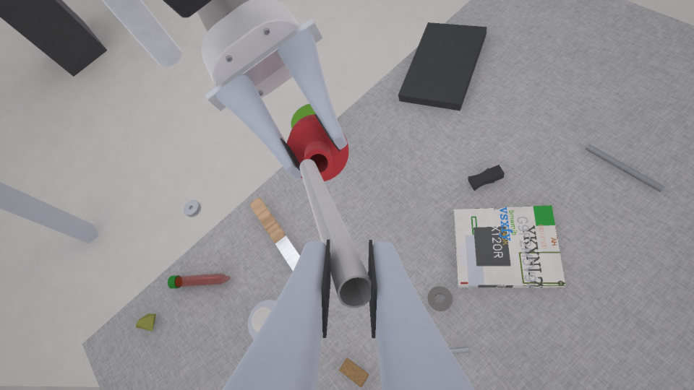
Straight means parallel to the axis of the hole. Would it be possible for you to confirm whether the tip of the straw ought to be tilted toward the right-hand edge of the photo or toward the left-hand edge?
It ought to be tilted toward the right-hand edge.
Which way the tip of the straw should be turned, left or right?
It should be turned to the right.
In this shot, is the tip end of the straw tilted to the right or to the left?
It's tilted to the left.
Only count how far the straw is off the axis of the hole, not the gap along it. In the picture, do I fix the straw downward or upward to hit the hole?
Fix it upward in the picture.
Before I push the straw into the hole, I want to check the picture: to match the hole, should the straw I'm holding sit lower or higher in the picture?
higher
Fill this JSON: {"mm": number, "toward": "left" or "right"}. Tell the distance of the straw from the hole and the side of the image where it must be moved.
{"mm": 6.5, "toward": "right"}
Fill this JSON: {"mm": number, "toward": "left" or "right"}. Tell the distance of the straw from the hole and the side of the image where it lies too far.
{"mm": 6.5, "toward": "left"}
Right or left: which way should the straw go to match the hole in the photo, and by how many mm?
Right, 6.5 mm
